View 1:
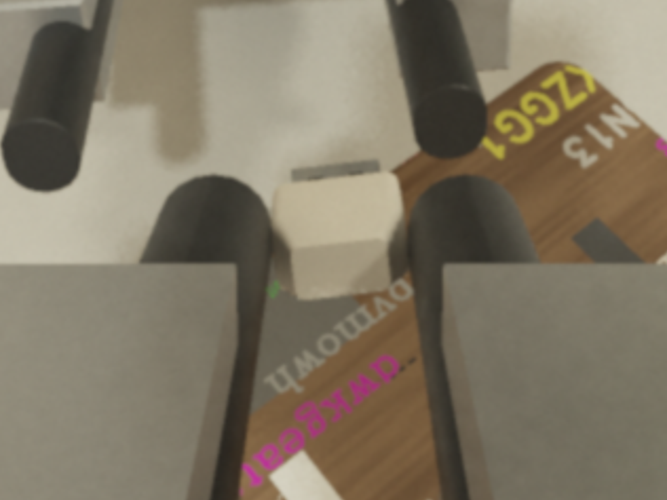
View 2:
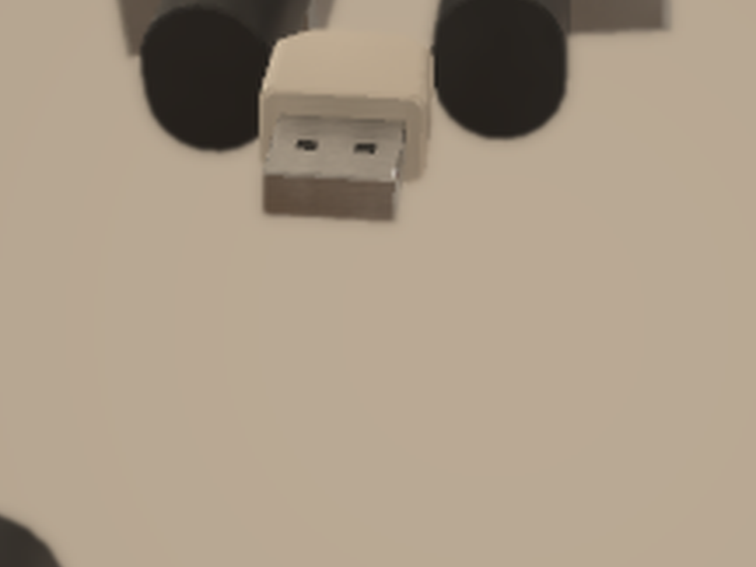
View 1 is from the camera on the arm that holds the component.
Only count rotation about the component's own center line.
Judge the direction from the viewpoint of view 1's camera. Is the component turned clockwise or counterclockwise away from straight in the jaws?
counterclockwise
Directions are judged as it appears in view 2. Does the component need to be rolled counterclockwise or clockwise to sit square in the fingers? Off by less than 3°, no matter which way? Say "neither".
counterclockwise
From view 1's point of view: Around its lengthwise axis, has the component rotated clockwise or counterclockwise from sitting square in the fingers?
counterclockwise
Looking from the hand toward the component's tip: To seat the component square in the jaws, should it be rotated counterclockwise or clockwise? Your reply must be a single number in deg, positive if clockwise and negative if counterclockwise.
7
